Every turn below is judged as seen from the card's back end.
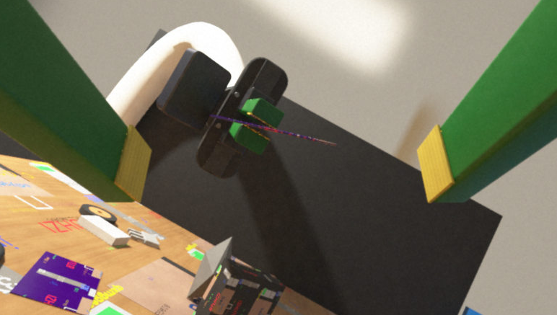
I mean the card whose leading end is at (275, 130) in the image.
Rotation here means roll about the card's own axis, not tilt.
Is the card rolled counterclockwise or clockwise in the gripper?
Clockwise

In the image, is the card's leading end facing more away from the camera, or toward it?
Toward
